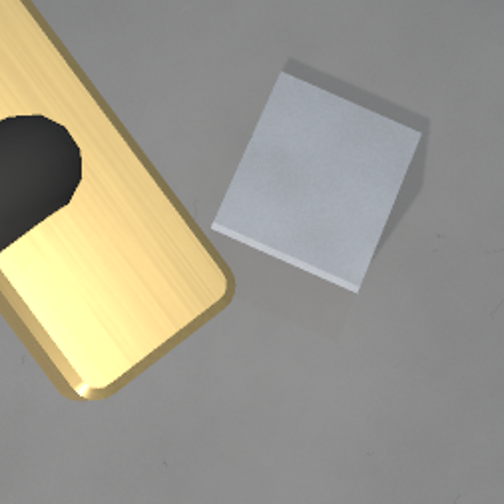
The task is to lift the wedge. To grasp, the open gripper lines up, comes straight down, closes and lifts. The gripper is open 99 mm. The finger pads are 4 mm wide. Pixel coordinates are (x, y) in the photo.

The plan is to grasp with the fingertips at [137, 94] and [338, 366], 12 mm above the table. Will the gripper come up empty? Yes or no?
Yes
